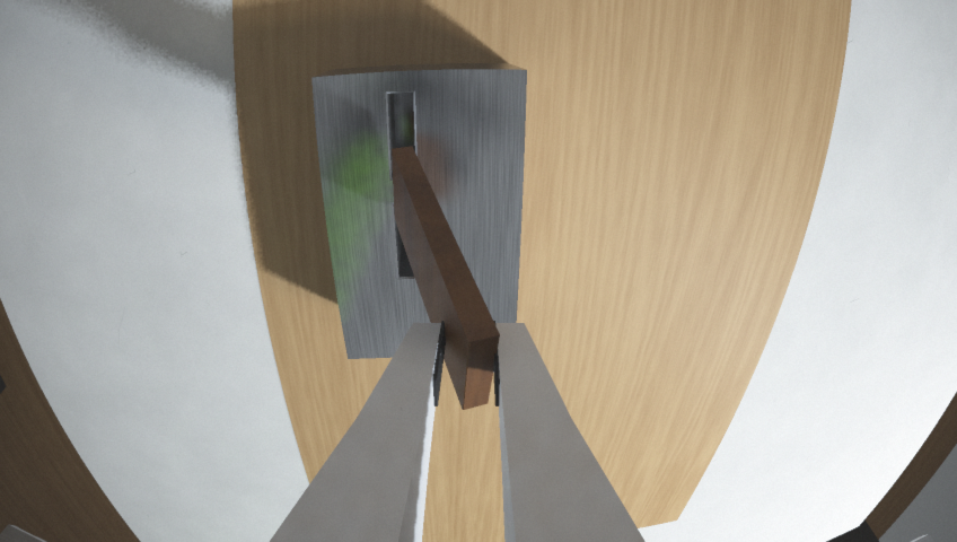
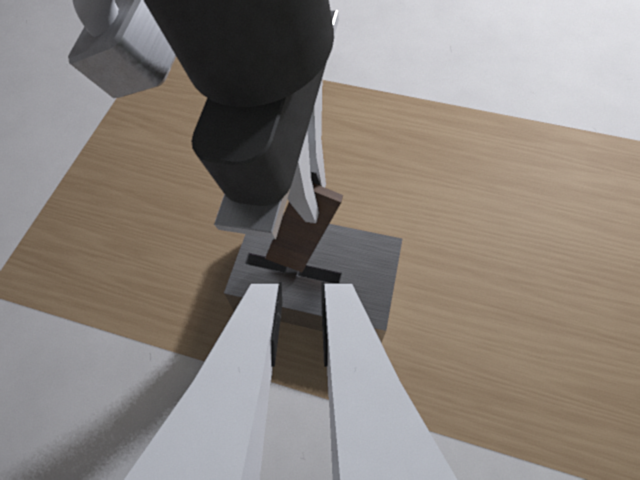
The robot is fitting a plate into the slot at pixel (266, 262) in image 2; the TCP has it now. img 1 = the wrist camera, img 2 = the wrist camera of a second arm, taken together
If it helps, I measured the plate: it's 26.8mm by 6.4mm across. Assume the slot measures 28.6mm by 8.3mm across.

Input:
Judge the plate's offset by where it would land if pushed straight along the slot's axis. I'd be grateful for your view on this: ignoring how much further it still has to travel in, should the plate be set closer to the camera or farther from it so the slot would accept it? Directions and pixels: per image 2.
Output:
farther

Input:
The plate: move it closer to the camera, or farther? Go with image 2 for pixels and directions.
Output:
Farther

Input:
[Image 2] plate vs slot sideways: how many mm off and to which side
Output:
12.1 mm, right

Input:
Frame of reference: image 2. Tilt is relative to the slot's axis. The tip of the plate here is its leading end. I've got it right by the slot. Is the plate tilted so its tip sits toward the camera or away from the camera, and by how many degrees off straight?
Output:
Tip toward the camera, 4°

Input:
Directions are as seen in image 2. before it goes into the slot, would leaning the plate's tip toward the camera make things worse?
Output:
yes

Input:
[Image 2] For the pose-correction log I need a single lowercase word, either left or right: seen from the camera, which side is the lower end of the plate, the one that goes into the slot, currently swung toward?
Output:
left

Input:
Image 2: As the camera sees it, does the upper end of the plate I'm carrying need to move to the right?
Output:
No

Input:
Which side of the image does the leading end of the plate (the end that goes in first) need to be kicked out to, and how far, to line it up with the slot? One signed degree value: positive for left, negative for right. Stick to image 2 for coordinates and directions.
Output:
-21°
